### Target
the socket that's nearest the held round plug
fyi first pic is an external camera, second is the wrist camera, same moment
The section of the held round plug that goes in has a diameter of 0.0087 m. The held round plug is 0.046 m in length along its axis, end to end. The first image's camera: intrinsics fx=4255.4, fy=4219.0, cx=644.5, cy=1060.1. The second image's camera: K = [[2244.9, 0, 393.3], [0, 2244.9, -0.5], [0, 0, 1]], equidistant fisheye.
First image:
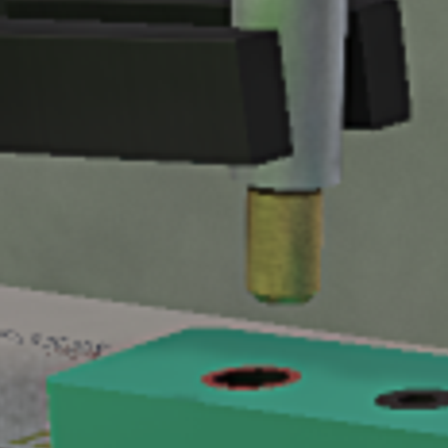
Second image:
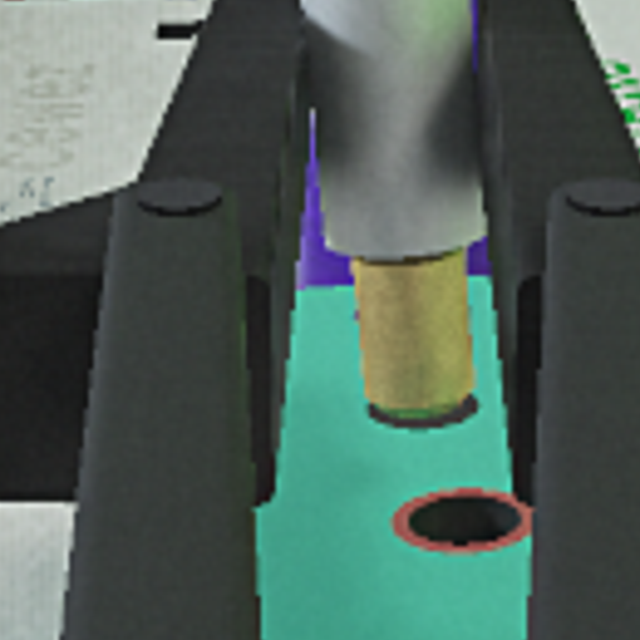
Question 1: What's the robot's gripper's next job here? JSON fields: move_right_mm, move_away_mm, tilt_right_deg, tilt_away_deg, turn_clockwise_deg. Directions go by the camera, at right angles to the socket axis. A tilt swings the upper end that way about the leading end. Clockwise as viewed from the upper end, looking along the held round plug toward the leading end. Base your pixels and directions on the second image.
{"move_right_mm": 3.1, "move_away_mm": -2.6, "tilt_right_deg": 3, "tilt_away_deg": -3, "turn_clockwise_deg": 0}
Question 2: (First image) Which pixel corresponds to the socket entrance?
(251, 378)
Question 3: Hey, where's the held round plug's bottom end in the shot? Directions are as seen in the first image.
(282, 299)
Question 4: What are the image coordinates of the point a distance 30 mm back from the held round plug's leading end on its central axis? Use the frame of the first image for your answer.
(287, 36)
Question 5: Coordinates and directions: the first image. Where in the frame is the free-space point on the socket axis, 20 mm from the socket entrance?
(241, 206)
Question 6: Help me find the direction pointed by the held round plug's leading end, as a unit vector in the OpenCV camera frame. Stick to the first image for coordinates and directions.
[-0.05, 0.92, 0.39]
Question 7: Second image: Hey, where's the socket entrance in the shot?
(464, 520)
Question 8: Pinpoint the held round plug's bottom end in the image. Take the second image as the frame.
(421, 404)
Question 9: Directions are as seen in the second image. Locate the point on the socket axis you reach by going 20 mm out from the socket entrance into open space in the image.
(456, 283)
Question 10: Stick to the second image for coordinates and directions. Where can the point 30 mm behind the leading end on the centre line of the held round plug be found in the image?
(388, 29)
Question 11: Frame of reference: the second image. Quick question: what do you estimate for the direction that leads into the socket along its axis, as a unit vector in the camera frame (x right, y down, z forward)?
[0.04, 0.97, 0.23]
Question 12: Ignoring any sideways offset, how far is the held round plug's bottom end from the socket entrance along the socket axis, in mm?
9.0 mm
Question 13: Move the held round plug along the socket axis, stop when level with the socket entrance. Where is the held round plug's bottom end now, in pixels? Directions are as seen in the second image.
(425, 507)
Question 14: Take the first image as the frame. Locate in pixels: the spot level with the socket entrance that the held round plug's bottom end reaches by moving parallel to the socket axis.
(286, 375)
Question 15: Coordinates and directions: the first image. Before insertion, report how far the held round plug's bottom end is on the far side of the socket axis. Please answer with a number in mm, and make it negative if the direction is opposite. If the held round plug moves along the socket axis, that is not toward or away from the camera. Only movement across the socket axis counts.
0.4
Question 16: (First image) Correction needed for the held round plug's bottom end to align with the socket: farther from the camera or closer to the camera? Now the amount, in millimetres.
Closer, 0.4 mm
